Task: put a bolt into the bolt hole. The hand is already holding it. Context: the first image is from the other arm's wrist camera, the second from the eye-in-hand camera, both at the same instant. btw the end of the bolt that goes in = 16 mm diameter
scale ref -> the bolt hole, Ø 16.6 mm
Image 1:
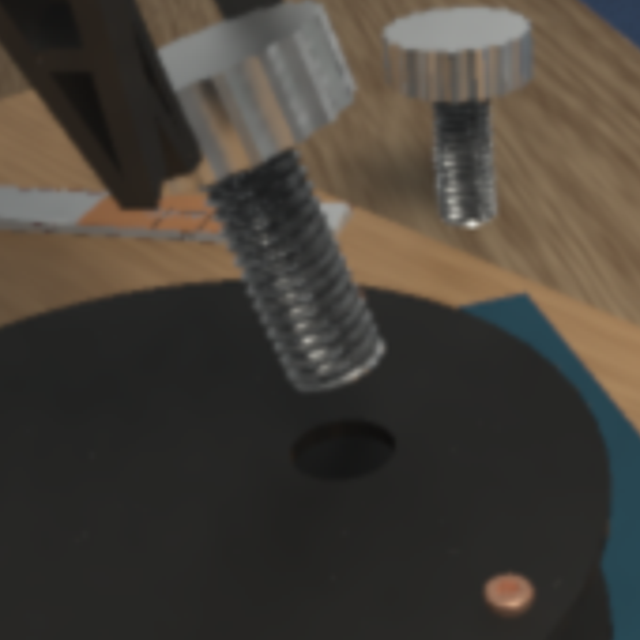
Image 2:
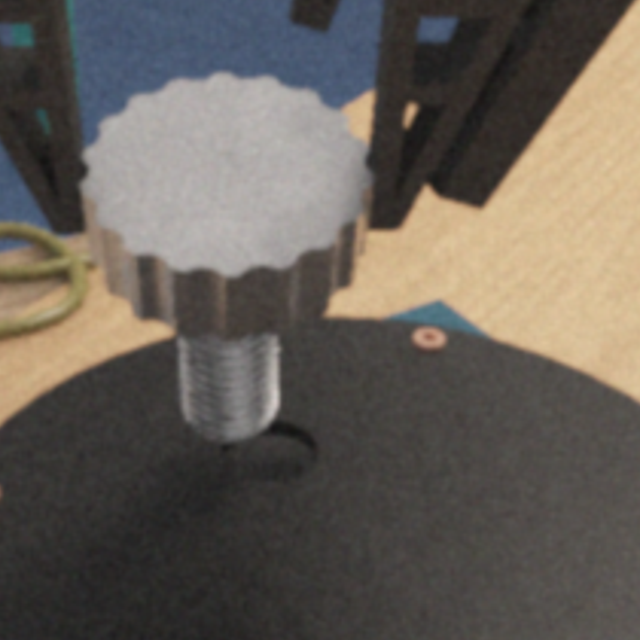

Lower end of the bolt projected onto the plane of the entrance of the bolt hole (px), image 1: (345, 424)
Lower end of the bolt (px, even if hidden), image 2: (229, 404)

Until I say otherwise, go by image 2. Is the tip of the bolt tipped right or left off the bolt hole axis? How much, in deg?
Left, 0.4°

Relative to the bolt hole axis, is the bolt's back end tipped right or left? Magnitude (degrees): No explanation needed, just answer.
Right, 0.4°
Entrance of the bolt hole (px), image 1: (343, 449)
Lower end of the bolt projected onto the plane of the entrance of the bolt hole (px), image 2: (230, 455)
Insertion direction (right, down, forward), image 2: [0.01, 0.84, 0.55]
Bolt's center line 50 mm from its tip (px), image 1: (204, 74)

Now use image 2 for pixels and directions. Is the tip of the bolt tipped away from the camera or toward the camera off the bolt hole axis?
Away

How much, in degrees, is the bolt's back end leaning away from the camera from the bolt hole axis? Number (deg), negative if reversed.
-17.2
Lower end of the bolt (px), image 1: (338, 366)

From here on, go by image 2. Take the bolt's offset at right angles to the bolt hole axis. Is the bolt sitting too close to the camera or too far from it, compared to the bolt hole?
Too close

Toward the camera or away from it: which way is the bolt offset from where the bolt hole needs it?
Toward
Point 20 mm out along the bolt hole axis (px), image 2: (271, 353)
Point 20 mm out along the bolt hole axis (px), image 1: (330, 338)
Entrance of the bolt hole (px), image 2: (270, 450)

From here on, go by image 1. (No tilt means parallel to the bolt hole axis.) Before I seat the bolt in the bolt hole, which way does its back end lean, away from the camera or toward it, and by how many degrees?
Away from the camera, by 5.7 degrees.

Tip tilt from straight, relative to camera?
5.7° toward the camera.
